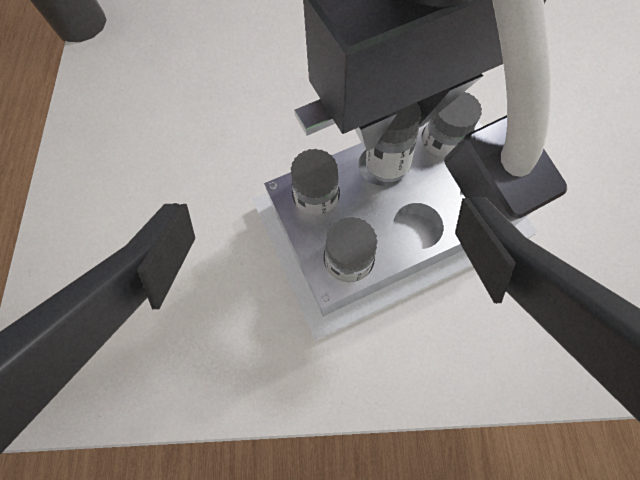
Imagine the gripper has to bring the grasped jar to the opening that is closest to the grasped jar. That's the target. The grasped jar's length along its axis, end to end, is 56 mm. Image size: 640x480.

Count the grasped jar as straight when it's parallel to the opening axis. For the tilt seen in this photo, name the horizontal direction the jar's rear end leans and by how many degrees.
Left, 4.8°
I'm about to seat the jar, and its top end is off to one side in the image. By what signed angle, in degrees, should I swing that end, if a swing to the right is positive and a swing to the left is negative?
4.8°
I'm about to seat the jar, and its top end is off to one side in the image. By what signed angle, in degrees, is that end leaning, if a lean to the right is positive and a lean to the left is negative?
-4.8°
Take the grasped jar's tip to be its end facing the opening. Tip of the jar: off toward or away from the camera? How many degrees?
Toward, 5.6°
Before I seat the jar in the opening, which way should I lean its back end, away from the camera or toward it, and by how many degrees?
Toward the camera, by 5.6 degrees.
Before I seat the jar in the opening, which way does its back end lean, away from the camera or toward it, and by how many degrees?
Away from the camera, by 5.6 degrees.
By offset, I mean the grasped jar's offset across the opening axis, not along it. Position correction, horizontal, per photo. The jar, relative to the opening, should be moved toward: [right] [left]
Left
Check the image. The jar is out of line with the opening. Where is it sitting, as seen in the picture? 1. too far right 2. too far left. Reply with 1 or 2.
1
